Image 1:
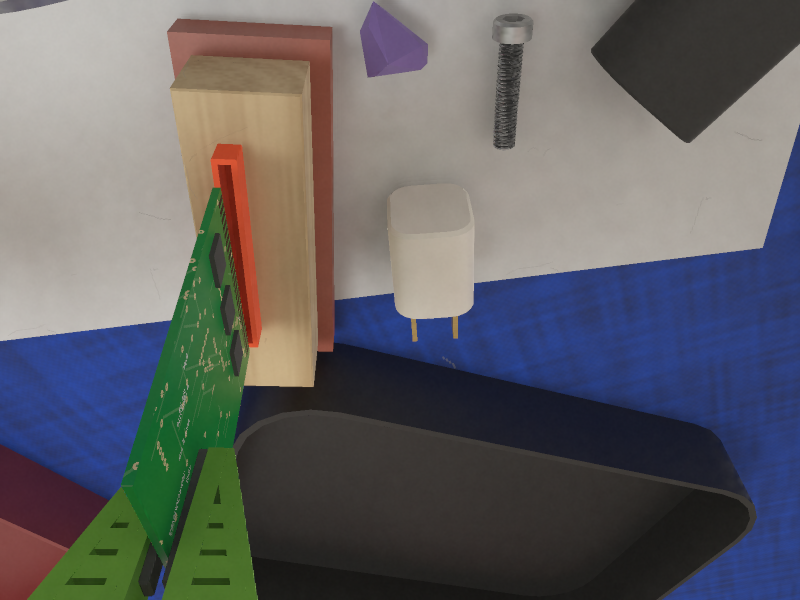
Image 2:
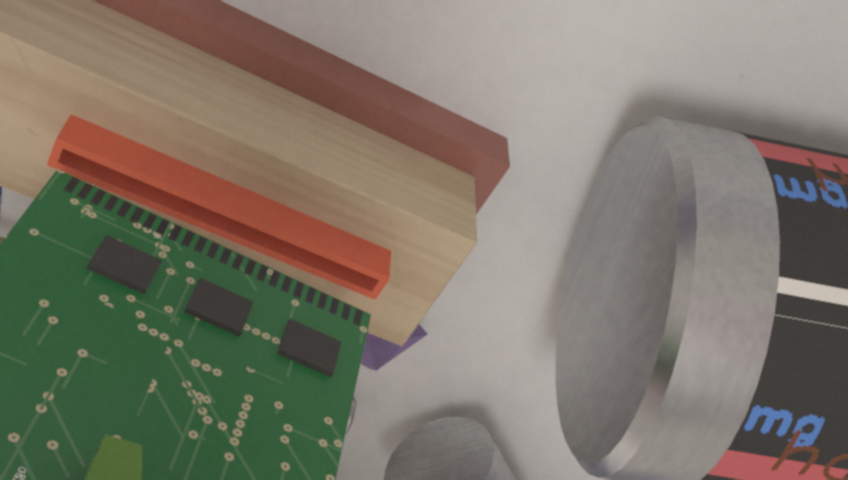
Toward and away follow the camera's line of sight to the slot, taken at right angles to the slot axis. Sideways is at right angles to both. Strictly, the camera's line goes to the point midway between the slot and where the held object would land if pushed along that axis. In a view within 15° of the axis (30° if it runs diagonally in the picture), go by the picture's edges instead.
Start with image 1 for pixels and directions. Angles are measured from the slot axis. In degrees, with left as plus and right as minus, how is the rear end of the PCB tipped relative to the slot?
-2°
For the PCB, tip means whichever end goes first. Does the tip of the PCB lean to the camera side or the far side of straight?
It leans to the camera side, by 5°.
